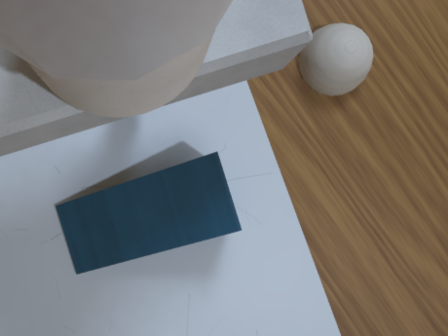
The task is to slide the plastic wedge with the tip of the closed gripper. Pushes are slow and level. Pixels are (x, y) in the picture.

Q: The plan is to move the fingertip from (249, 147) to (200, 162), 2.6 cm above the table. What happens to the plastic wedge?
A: It slides, and turns counterclockwise by about 10° (seen from above).
